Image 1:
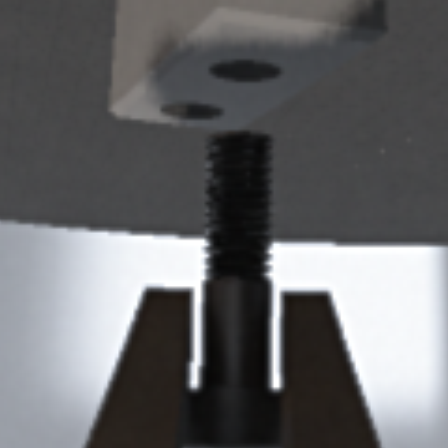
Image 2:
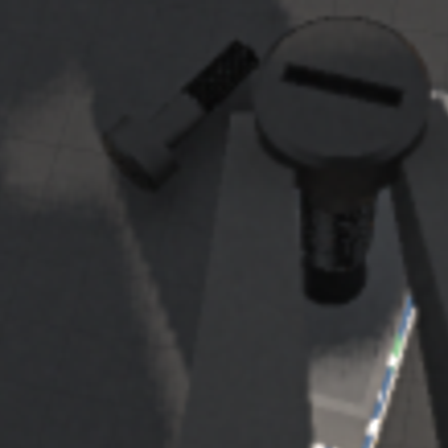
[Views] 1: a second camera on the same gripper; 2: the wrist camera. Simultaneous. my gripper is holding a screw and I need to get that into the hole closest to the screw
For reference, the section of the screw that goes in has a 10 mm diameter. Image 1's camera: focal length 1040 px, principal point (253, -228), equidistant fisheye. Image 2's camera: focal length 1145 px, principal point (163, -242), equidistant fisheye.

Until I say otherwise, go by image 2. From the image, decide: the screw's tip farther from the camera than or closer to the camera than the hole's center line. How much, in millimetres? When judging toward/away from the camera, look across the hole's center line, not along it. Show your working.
Image 2: tip at (335, 240), hole at (331, 273)
Image 1: tip at (240, 138), hole at (245, 71)
Let g be the gap along the axis, d the offset away from image 2's camera, and s the offset to the right in image 2
s ≈ 0.3 mm
In image 2 it looks 4.6 mm out along the axis: 0.35 g + 0.94 d = 4.6
In image 1 it looks 9.6 mm out along the axis: 0.95 g + 0.3 d - 0.04 s = 9.6
Solving: g = 9.7 mm, d = 1.3 mm
Final answer: farther, 1.3 mm
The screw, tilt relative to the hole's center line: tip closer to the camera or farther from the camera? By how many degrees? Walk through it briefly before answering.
Tip at (335, 240)
30 mm back along its center line: (340, 143)
If it were straight, that would be at (340, 143)
The difference has a component of 0.0 px closer to the camera
At about 7.66 px/mm, that's 0.0 / 7.66 = 0.0 mm
Its tail end leans asin(0.0 / 30) = 0° that way
Final answer: 0°
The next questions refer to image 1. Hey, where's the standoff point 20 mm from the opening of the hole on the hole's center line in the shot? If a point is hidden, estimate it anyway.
(242, 208)
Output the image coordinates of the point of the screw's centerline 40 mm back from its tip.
(234, 423)
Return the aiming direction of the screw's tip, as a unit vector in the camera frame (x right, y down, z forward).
[0.02, -0.83, 0.56]
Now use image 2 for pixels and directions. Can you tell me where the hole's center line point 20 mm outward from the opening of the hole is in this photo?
(334, 220)
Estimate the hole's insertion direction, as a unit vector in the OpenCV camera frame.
[0.11, 0.72, 0.68]
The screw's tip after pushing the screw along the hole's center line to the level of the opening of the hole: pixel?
(334, 265)
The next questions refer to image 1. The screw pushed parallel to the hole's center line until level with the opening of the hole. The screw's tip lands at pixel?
(242, 74)
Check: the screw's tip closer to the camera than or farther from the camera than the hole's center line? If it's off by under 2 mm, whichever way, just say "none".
none
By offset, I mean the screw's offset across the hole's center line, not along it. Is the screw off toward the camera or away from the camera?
away from the camera
